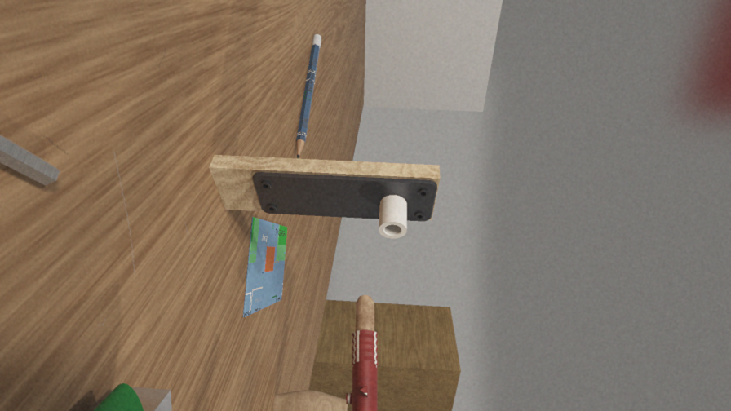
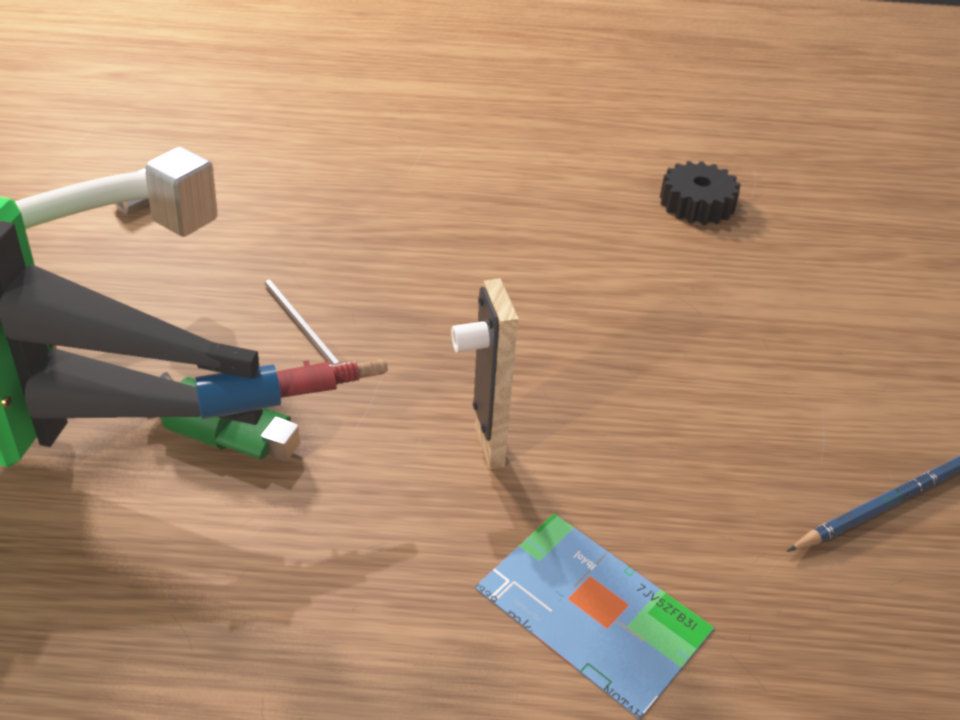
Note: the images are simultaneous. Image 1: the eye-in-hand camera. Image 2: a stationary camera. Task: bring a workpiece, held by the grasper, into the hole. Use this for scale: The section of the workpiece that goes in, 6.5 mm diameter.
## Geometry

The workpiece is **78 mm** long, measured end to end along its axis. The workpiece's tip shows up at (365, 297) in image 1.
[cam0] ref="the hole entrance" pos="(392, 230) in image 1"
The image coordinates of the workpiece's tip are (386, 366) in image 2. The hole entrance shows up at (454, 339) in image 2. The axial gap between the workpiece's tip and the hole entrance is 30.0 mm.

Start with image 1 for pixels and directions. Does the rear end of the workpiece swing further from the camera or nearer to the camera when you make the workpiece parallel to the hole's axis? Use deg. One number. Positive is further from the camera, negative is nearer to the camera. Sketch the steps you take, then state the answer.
Tip at (365, 297)
30 mm back along its center line: (364, 388)
If it were straight, that would be at (358, 386)
The difference has a component of 2.6 px further from the camera
At about 0.99 px/mm, that's 2.6 / 0.99 = 2.6 mm
Its rear end leans asin(2.6 / 30) = 5° that way, so its tip points nearer to the camera
=> -5
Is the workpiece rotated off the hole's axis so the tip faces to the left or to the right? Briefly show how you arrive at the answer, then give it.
Tip at (365, 297)
30 mm back along its center line: (364, 388)
If it were straight, that would be at (358, 386)
The difference has a component of 5.7 px to the right
At about 3.22 px/mm, that's 5.7 / 3.22 = 1.8 mm
Its rear end leans asin(1.8 / 30) = 3° that way, so its tip points to the left
=> Left
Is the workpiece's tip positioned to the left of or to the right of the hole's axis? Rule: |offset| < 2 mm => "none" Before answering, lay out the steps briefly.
Tip at (365, 297), hole at (392, 230)
Gap along the axis ≈ 30.0 mm
Pushed straight in, it lands at (369, 229)
Its miss has a component of 23.1 px to the left
Scale that way ≈ 2.48 px/mm
Offset = 23.1 / 2.48 = 9.3 mm
=> Left
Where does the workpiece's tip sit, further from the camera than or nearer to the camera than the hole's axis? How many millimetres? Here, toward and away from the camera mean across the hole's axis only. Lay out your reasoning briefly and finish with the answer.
Image 1: tip at (365, 297), hole at (392, 230)
Image 2: tip at (386, 366), hole at (454, 339)
Let g be the gap along the axis, d the offset away from image 1's camera, and s the offset to the right in image 1
s ≈ -9.3 mm
In image 1 it looks 24.2 mm out along the axis: 0.8 g + 0.6 d + 0.02 s = 24.2
In image 2 it looks 30.6 mm out along the axis: 0.98 g - 0.14 d - 0.13 s = 30.6
Solving: g = 30.1 mm, d = 0.6 mm
=> Further, 0.6 mm
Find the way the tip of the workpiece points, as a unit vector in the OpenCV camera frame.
[0.00, -0.81, 0.59]
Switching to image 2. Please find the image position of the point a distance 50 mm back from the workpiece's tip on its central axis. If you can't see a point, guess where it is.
(269, 386)
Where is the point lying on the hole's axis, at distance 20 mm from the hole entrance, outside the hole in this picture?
(408, 346)
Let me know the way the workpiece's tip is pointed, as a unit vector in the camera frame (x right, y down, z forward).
[0.94, -0.16, 0.32]
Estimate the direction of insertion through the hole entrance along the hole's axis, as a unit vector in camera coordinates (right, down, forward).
[0.97, -0.15, 0.22]
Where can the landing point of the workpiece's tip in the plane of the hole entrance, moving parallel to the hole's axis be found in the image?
(454, 355)
